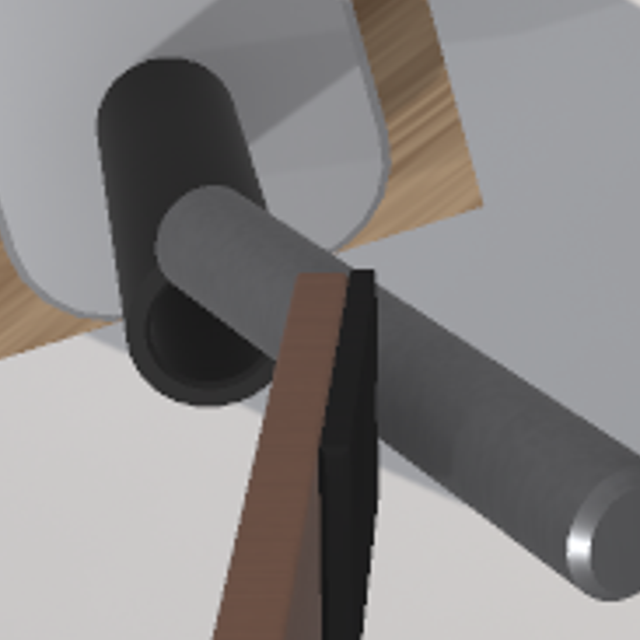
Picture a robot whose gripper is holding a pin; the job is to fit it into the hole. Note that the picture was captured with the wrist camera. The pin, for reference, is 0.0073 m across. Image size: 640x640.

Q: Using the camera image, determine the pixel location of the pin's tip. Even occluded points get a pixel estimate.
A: (201, 234)

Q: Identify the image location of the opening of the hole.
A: (213, 326)

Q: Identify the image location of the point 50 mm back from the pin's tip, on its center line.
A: (628, 534)

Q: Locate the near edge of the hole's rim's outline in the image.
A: (200, 270)

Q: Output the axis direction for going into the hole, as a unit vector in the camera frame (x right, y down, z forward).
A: [-0.20, -0.21, 0.96]

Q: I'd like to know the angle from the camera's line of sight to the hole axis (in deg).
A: 23°

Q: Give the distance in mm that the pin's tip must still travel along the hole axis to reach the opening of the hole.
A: 2.4 mm

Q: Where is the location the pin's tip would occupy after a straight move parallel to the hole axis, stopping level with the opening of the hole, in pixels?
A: (198, 222)

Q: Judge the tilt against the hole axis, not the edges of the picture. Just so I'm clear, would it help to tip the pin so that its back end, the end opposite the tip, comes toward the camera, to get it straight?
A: Yes

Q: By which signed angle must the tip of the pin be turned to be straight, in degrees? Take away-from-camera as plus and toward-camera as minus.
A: +5°

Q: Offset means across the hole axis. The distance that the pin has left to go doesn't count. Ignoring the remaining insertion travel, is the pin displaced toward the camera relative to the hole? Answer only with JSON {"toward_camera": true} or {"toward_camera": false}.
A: {"toward_camera": true}

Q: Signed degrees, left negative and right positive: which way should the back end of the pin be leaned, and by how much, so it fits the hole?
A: -20°

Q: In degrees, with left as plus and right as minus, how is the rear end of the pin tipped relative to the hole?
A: -20°
